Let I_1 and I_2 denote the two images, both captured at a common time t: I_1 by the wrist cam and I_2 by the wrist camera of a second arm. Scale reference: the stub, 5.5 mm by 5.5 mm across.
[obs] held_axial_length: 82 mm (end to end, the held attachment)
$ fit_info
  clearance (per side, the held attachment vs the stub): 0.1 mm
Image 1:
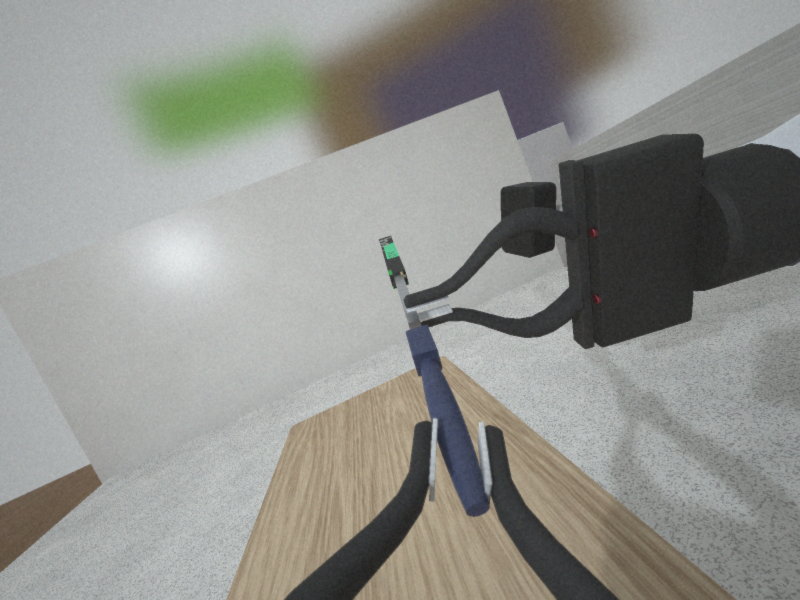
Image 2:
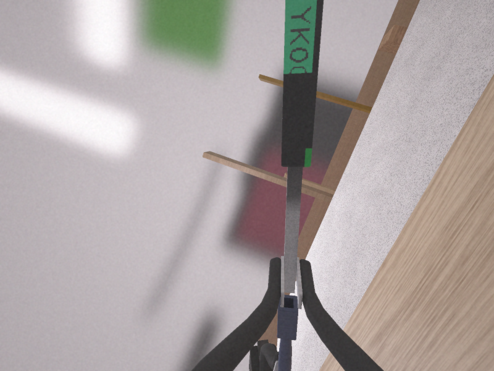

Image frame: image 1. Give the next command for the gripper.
It's lined up and straight, so push it straight on.

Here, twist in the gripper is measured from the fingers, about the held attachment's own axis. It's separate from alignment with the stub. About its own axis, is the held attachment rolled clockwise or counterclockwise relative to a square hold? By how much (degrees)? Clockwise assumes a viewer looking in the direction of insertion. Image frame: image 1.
counterclockwise, 14°

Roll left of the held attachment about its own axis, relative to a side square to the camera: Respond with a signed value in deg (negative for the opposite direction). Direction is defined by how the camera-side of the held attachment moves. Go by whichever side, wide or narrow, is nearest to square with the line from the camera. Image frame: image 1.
-2
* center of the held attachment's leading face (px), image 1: (418, 337)
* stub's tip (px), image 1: (415, 326)
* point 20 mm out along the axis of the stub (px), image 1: (423, 349)
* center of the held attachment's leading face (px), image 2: (287, 302)
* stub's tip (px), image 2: (288, 288)
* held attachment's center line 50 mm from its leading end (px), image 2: (284, 363)
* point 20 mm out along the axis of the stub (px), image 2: (287, 316)
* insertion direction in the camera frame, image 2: [-0.03, -0.92, -0.39]
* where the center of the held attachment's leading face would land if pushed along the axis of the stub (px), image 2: (288, 288)
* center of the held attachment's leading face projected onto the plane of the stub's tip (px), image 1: (415, 326)
